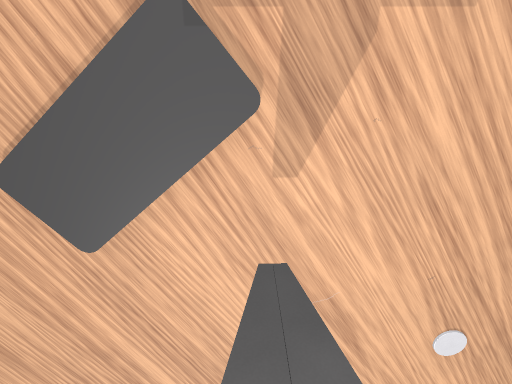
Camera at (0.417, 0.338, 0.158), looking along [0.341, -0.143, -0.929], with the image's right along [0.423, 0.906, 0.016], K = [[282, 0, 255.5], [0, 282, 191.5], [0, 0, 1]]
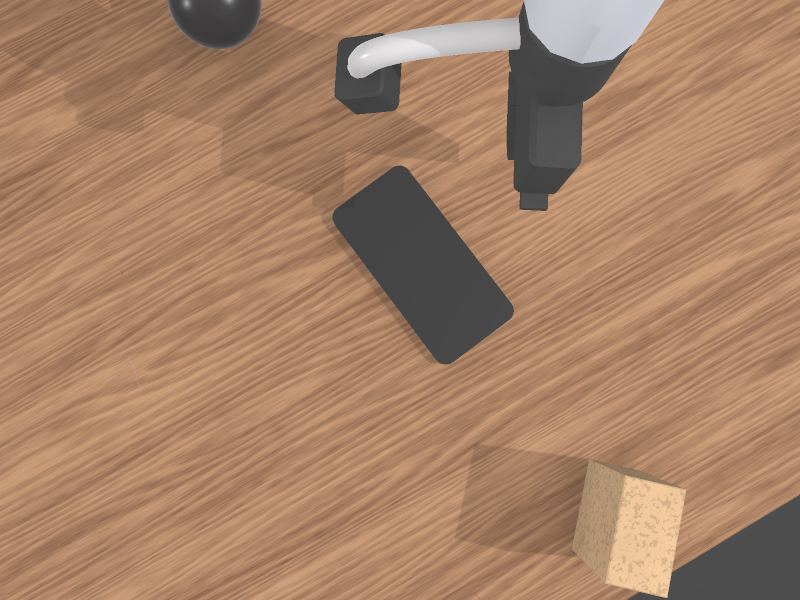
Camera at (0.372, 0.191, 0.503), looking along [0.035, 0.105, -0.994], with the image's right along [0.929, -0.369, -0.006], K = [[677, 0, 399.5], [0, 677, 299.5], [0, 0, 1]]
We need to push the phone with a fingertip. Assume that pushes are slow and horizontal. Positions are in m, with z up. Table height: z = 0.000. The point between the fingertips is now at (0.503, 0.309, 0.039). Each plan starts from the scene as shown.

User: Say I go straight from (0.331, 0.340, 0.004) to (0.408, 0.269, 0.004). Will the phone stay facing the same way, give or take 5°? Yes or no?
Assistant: No

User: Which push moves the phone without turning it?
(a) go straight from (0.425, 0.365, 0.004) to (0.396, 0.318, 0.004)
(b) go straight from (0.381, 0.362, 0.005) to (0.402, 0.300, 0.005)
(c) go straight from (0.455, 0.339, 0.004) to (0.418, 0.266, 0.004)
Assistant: (b)

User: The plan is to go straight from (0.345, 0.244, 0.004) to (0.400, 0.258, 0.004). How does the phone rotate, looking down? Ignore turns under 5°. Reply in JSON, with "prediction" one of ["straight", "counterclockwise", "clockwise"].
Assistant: {"prediction": "straight"}

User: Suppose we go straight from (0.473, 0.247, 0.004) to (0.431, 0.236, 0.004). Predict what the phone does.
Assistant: It slides, and turns clockwise by about 20° (seen from above).

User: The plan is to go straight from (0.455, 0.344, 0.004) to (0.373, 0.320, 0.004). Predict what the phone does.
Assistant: It slides, and turns counterclockwise by about 35° (seen from above).

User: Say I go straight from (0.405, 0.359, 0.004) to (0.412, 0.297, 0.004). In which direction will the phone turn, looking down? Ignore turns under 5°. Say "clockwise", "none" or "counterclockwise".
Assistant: none

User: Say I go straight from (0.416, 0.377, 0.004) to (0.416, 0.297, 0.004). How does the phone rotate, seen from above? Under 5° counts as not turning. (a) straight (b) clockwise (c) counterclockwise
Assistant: a

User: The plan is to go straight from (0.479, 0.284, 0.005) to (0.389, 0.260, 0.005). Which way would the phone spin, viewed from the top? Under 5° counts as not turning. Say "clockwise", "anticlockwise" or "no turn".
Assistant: anticlockwise

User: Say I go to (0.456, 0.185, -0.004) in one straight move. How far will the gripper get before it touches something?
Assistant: About 0.100 m

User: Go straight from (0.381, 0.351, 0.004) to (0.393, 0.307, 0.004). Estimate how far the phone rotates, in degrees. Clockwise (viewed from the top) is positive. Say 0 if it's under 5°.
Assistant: 0

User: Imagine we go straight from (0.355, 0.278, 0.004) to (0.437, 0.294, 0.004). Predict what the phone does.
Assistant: It slides, and turns clockwise by about 45° (seen from above).

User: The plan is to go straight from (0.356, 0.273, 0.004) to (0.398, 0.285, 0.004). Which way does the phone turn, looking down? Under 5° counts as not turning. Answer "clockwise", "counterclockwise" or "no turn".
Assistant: clockwise

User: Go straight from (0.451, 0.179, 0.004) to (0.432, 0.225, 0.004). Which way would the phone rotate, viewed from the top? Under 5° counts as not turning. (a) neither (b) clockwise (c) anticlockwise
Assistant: a

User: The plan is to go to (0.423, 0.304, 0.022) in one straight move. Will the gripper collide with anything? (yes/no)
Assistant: no
